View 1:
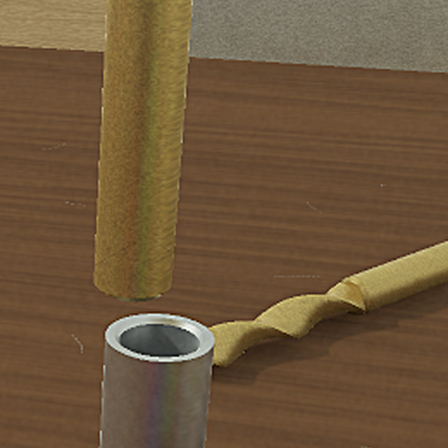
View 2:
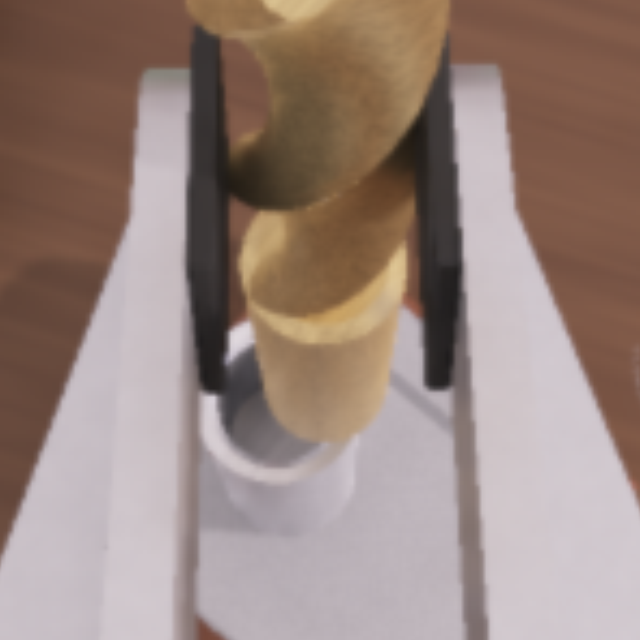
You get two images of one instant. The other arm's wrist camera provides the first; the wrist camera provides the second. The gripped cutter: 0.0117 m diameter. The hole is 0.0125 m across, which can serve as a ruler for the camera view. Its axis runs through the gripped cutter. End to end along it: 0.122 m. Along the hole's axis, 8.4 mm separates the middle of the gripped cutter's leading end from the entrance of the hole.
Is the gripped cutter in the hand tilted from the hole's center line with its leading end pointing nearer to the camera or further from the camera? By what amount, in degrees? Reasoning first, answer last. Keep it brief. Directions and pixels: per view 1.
Leading end at [132, 289]
30 mm back along its center line: [143, 98]
If it were straight, that would be at [143, 98]
The difference has a component of 0.0 px nearer to the camera
At about 2.08 px/mm, that's 0.0 / 2.08 = 0.0 mm
Its rear end leans asin(0.0 / 30) = 0° that way
So: 0°
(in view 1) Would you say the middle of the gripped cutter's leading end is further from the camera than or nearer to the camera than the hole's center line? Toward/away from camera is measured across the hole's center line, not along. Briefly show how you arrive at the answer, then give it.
Leading end at [132, 289], hole at [159, 336]
Gap along the axis ≈ 8.4 mm
Pushed straight in, it lands at [129, 338]
Its miss has a component of 3.0 px nearer to the camera
Scale that way ≈ 2.83 px/mm
Offset = 3.0 / 2.83 = 1.1 mm
So: Nearer
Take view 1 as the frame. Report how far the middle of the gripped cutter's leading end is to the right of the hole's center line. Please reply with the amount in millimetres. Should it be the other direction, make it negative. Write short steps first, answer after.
Leading end at [132, 289], hole at [159, 336]
Gap along the axis ≈ 8.4 mm
Pushed straight in, it lands at [129, 338]
Its miss has a component of 30.4 px to the left
Scale that way ≈ 6.5 px/mm
Offset = 30.4 / 6.5 = 4.7 mm
So: -4.7
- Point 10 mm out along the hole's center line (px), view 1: [163, 278]
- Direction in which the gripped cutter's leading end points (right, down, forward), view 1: [0.02, 0.88, 0.47]
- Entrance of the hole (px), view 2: [278, 398]
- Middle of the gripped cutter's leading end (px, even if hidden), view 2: [325, 383]
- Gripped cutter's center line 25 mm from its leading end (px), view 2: [324, 336]
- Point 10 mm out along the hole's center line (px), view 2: [275, 382]
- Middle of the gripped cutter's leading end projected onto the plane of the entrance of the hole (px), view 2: [326, 396]
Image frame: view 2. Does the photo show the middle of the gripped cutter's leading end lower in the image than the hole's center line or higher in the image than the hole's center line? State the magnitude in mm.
0.2 mm higher
